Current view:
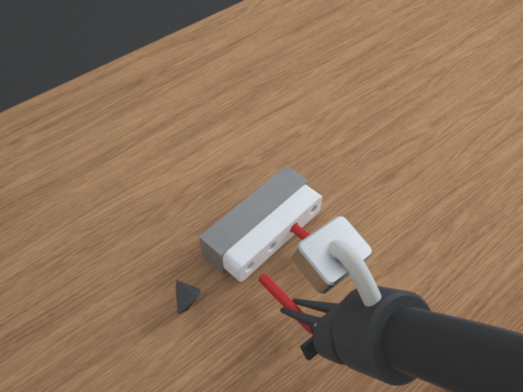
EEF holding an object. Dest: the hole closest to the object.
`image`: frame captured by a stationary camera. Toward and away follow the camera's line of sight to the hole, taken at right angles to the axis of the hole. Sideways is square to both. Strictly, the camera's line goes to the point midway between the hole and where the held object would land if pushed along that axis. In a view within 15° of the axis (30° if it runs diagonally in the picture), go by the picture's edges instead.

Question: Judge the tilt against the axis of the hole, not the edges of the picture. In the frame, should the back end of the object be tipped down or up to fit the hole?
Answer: up
